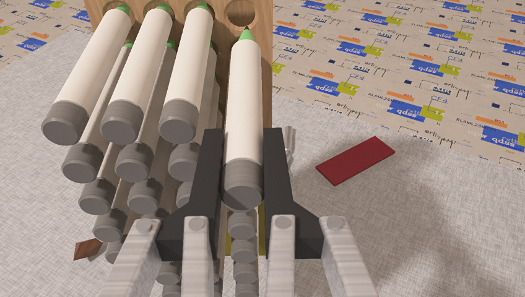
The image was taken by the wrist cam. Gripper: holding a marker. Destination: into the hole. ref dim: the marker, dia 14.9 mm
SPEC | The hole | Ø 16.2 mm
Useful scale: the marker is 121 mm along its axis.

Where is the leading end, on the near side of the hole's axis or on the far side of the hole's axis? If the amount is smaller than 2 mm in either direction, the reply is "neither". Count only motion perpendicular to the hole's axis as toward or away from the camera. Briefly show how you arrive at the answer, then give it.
Leading end at [246, 27], hole at [241, 15]
Gap along the axis ≈ 12.4 mm
Pushed straight in, it lands at [247, 16]
Its miss has a component of 1.4 px to the far side
Scale that way ≈ 1.66 px/mm
Offset = 1.4 / 1.66 = 0.8 mm
Answer: neither
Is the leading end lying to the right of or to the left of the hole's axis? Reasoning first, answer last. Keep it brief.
Leading end at [246, 27], hole at [241, 15]
Gap along the axis ≈ 12.4 mm
Pushed straight in, it lands at [247, 16]
Its miss has a component of 6.1 px right
Scale that way ≈ 1.76 px/mm
Offset = 6.1 / 1.76 = 3.5 mm
Answer: right
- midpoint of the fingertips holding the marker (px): [243, 139]
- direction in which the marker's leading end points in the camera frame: [-0.02, -0.69, 0.72]
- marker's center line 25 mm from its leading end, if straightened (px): [246, 50]
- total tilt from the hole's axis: 0°
